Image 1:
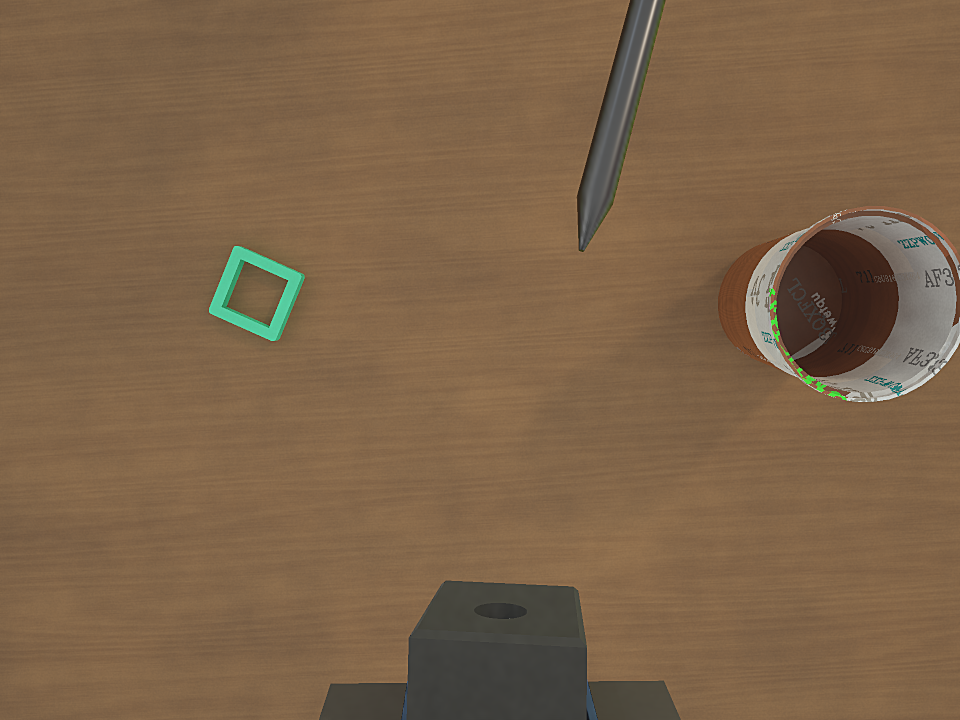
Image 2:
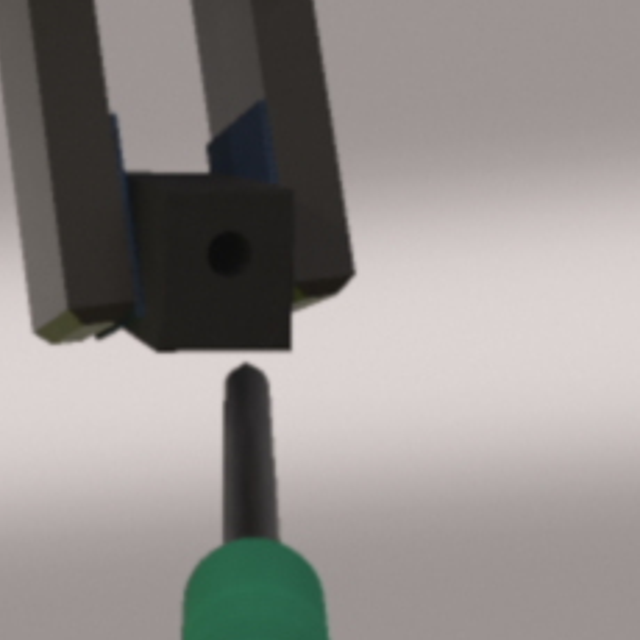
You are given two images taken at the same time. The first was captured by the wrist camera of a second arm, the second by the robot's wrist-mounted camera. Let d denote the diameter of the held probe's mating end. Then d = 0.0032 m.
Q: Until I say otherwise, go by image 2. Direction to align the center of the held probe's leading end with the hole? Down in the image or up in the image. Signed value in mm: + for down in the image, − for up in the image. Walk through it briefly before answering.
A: Tip at (245, 365), hole at (229, 254)
Gap along the axis ≈ 28.5 mm
Pushed straight in, it lands at (160, 315)
Its miss has a component of 58.7 px down in the image
Scale that way ≈ 11.73 px/mm
Offset = 58.7 / 11.73 = 5.0 mm
Final answer: -5.0
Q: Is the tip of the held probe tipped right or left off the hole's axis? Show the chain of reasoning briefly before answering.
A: Tip at (245, 365)
30 mm back along its center line: (251, 539)
If it were straight, that would be at (384, 446)
The difference has a component of 126.4 px left
At about 17.51 px/mm, that's 126.4 / 17.51 = 7.2 mm
Its rear end leans asin(7.2 / 30) = 14° that way, so its tip points right
Final answer: Right
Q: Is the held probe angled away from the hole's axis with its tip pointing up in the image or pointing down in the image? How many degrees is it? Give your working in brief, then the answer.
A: Tip at (245, 365)
30 mm back along its center line: (251, 539)
If it were straight, that would be at (384, 446)
The difference has a component of 91.2 px down in the image
At about 18.11 px/mm, that's 91.2 / 18.11 = 5.0 mm
Its rear end leans asin(5.0 / 30) = 10° that way, so its tip points up in the image
Final answer: Up, 10°
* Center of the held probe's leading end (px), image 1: (581, 250)
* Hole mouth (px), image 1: (500, 610)
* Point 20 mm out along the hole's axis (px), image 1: (505, 344)
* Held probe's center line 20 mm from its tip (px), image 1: (634, 49)
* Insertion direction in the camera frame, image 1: [-0.02, 1.00, -0.06]
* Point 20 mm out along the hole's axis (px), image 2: (295, 279)
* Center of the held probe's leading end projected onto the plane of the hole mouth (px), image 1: (577, 595)
